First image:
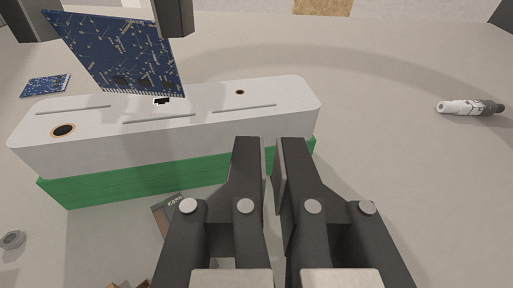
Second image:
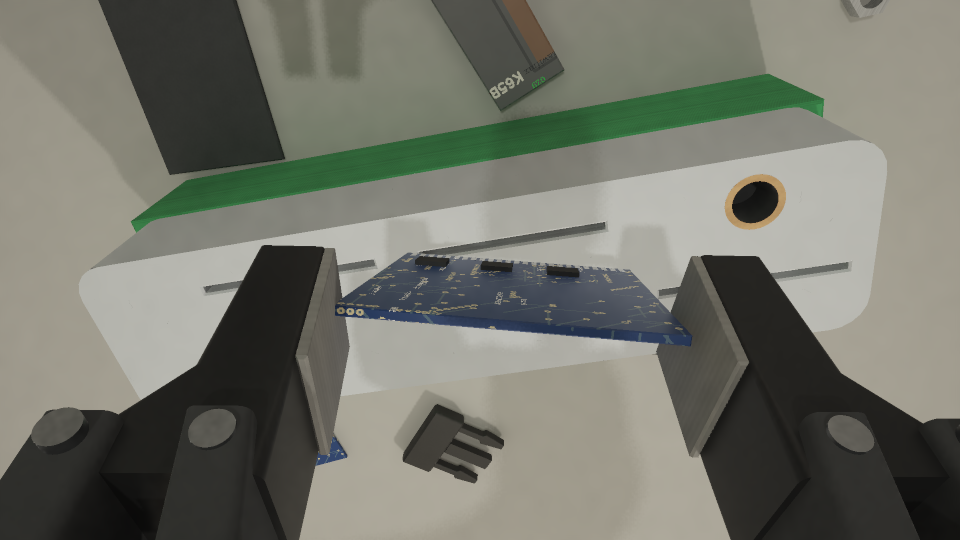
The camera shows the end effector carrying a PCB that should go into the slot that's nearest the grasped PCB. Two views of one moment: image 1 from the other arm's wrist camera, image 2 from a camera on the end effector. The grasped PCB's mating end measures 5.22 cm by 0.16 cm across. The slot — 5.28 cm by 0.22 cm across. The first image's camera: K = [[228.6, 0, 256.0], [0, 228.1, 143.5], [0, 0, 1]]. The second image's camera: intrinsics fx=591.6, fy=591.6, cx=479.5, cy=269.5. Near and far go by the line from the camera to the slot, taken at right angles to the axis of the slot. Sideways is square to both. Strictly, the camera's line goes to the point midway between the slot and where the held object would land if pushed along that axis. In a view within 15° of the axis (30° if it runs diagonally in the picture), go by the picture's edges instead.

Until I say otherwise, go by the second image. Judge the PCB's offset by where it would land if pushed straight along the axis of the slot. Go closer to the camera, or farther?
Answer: Farther.
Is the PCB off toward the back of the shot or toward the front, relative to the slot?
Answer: Toward the front
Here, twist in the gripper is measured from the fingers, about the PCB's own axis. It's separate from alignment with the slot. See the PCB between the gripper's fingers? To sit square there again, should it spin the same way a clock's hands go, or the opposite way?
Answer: It should spin the opposite way to a clock's hands, by 2°.
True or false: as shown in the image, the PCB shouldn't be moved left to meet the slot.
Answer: False
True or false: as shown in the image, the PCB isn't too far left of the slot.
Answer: True
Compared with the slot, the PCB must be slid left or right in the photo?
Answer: Left
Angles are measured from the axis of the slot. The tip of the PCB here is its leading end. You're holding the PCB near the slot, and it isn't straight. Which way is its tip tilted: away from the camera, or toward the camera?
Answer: away
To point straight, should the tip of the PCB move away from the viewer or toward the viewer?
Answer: toward
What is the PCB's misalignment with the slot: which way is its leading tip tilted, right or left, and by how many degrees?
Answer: Right, 2 degrees
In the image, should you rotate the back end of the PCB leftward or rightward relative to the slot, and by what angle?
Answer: Rightward, 2°
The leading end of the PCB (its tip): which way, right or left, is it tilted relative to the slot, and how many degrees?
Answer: Right, 2°
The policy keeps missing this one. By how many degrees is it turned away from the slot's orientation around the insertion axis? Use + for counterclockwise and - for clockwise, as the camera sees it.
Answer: -13°
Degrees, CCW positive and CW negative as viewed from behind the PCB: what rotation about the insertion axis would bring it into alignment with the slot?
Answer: 13°
